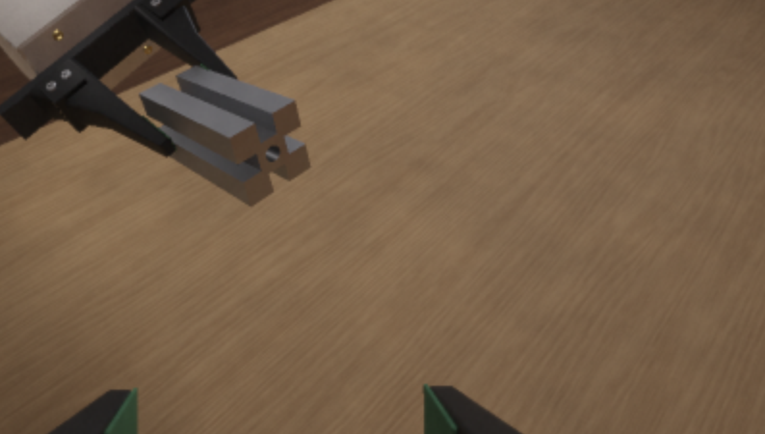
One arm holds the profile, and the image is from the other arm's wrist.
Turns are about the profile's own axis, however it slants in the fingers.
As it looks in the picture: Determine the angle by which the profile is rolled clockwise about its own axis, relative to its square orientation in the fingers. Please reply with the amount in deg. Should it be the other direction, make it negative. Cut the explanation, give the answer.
16

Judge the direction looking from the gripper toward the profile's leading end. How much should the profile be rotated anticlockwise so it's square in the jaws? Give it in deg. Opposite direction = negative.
-16
